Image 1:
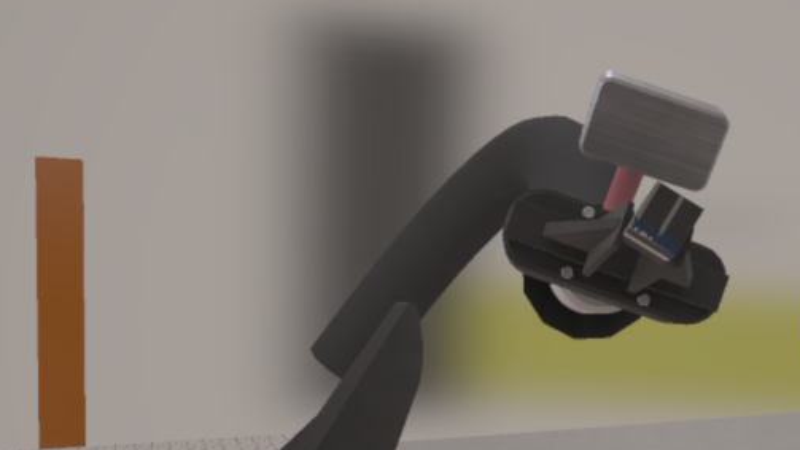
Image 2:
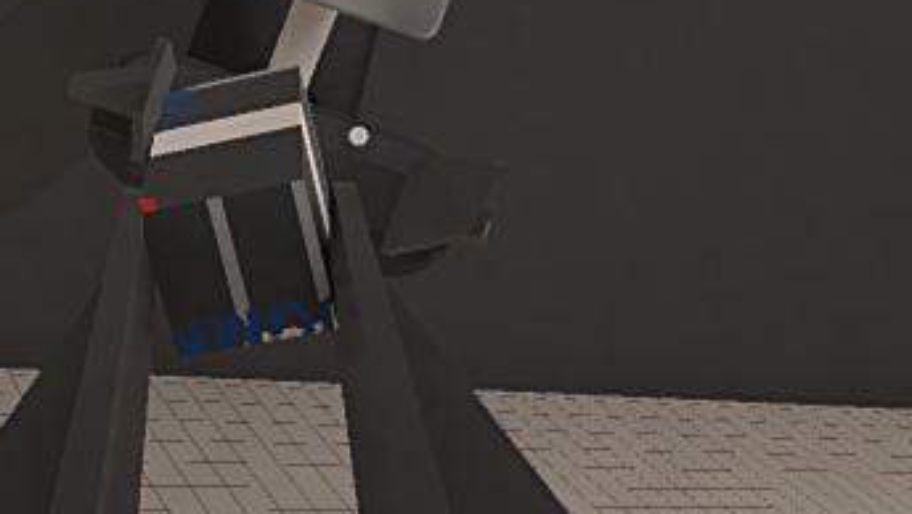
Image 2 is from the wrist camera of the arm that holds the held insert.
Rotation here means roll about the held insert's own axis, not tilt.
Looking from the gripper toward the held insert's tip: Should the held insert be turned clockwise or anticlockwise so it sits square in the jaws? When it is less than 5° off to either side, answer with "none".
clockwise
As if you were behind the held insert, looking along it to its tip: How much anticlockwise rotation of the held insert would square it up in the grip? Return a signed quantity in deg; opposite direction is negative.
-11.9
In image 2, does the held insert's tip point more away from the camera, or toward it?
away
